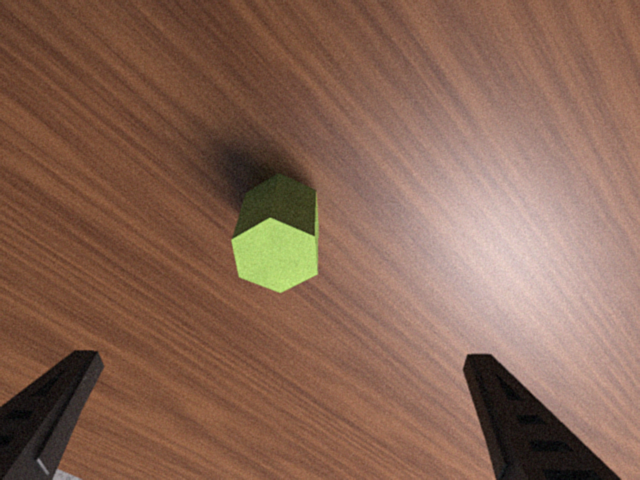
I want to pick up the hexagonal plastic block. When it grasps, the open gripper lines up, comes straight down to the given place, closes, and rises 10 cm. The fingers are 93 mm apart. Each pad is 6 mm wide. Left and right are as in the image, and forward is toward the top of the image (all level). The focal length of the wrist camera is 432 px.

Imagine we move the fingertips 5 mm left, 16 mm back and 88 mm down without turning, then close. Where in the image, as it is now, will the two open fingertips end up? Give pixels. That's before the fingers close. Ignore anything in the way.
(183, 223) and (392, 225)

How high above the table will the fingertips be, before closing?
14 mm

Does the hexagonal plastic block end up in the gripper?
Yes.

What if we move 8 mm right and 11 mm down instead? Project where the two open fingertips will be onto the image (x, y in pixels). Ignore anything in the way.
(147, 326) and (483, 329)
